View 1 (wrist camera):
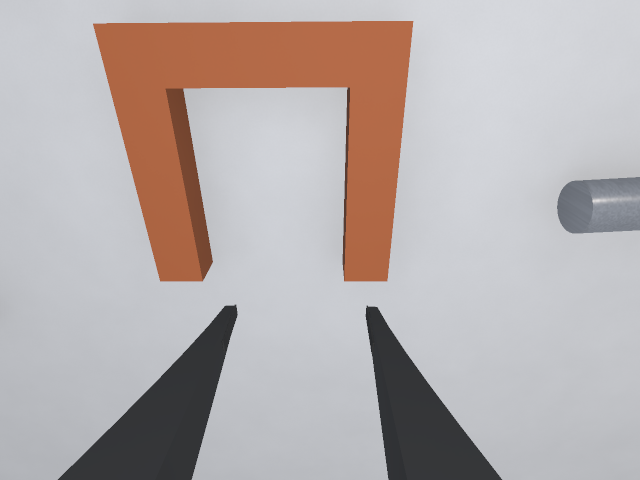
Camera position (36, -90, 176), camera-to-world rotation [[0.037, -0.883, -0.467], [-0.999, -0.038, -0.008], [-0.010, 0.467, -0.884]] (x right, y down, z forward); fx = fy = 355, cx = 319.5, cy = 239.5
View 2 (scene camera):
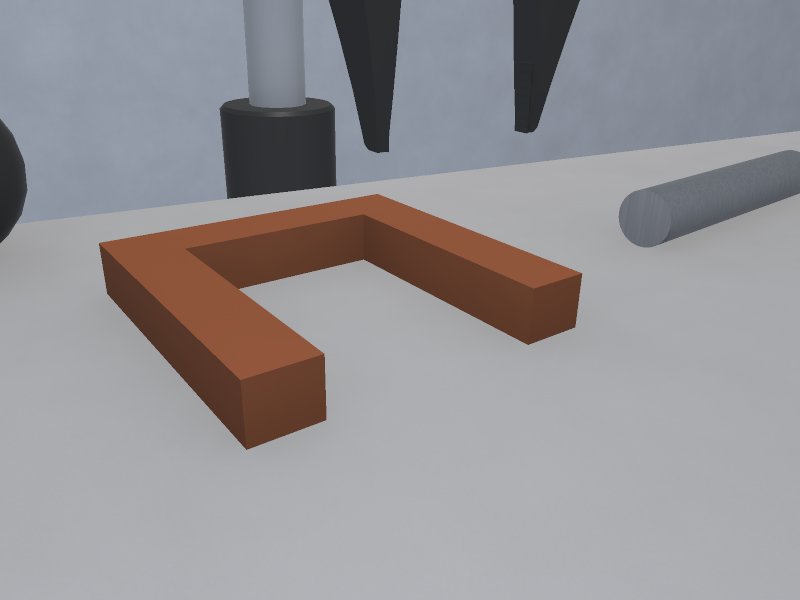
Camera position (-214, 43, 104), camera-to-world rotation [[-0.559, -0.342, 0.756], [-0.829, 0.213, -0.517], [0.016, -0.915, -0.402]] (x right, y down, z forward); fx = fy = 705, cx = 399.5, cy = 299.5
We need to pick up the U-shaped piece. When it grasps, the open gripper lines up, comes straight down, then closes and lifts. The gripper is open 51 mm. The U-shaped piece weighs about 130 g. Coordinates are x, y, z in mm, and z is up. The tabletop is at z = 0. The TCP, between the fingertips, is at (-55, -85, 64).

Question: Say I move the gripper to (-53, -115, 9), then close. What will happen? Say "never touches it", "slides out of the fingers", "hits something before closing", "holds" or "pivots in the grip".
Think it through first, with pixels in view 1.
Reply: Open fingertips: (316, 242) and (412, 243)
Their height above the table: 9 mm
Way in: clear.
The fingers overlap it by 11 mm from their tips.
Width at the pads: 22 mm
Once gripped, the pads press on it head-on.
Weight: about 130 g
Center of mass: (265, 143), 71 mm horizontally from the middle of where it's gripped
The pads can hold that.
Answer: holds

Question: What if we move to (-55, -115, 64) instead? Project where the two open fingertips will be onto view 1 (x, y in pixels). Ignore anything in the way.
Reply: (312, 312) and (441, 313)

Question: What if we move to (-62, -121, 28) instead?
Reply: (327, 277) and (430, 278)

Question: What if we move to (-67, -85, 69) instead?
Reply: (236, 341) and (364, 342)

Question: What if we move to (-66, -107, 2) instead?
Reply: (300, 254) and (390, 255)
